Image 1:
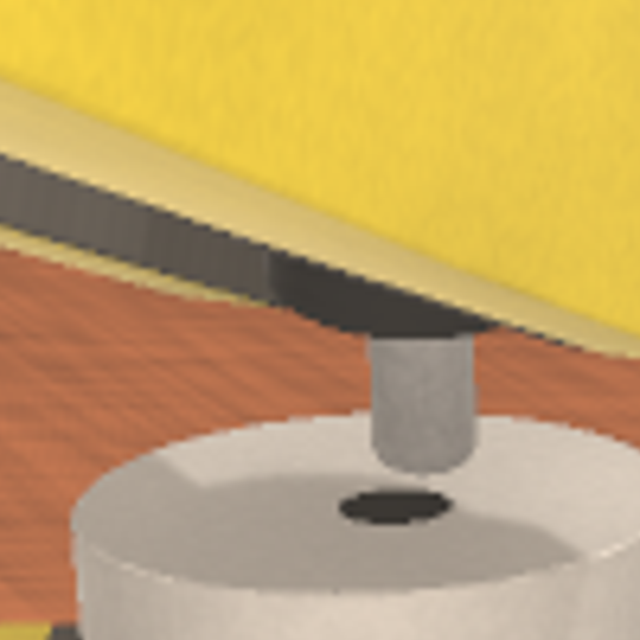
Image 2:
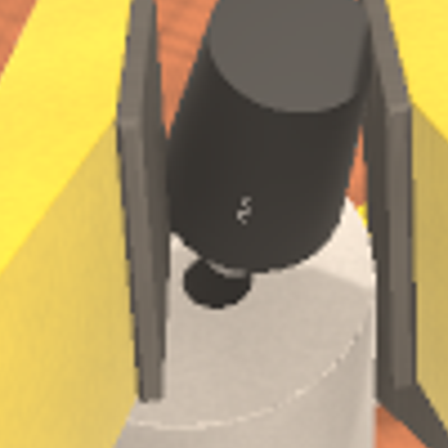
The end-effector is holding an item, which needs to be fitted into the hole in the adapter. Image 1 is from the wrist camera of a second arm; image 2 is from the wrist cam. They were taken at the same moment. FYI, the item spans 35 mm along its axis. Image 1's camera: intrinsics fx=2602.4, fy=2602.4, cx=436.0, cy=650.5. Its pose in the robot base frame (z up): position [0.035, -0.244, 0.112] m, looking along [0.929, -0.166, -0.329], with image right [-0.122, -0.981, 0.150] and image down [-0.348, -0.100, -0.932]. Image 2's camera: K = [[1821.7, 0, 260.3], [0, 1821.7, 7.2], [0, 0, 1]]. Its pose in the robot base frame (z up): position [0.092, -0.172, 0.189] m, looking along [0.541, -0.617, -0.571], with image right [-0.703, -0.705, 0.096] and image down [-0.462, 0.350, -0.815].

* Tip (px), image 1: [424, 448]
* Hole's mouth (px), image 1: [395, 506]
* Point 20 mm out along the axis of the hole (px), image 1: [380, 155]
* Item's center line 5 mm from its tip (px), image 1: [422, 372]
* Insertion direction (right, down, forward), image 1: [0.04, 0.93, 0.35]
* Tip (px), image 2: [232, 249]
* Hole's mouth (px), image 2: [217, 280]
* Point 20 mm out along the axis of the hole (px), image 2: [205, 134]
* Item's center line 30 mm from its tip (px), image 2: [282, 75]
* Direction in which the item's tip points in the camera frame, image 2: [-0.15, 0.57, 0.81]
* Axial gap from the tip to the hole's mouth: 3 mm
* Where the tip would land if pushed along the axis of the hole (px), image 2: [233, 272]
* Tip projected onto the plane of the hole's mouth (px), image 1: [426, 506]
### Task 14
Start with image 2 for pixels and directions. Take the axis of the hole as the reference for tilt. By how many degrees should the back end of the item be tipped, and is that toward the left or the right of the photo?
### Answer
10°, toward the left.
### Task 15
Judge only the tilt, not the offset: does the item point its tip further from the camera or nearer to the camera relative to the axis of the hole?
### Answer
Further
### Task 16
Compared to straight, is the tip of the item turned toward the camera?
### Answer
No
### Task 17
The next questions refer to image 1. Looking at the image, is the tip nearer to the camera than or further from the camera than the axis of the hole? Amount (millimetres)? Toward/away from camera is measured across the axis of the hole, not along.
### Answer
0 mm
